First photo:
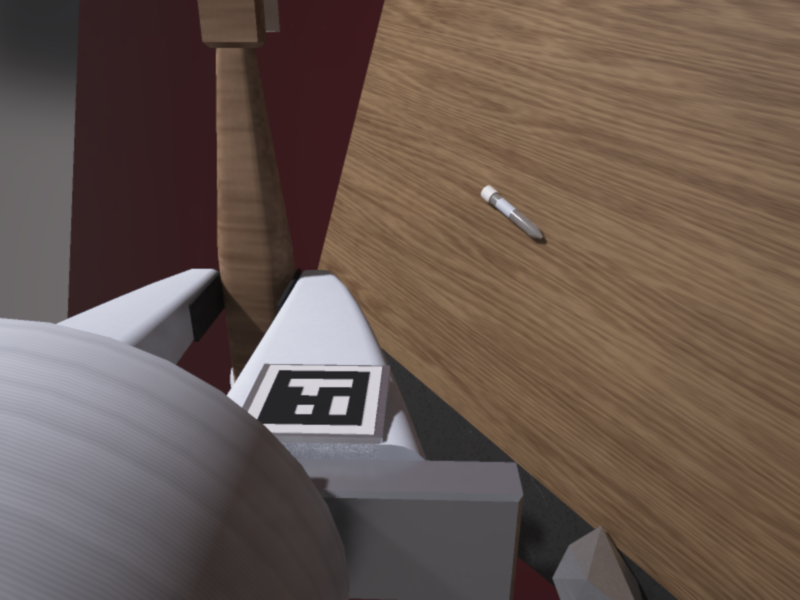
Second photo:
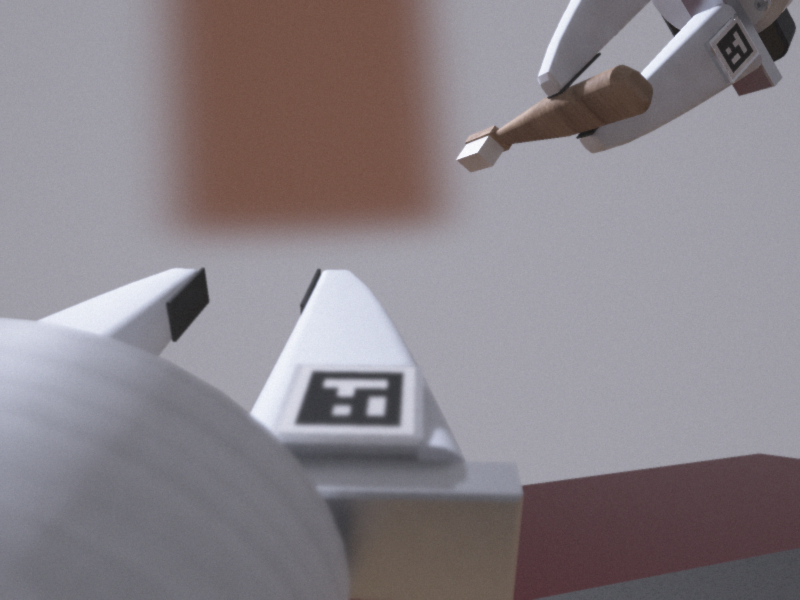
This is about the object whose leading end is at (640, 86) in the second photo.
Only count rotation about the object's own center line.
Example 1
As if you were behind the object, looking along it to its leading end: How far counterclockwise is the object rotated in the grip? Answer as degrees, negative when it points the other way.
-10
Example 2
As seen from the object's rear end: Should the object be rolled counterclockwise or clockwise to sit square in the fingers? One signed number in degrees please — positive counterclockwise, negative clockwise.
+10
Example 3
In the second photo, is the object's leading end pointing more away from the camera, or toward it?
toward
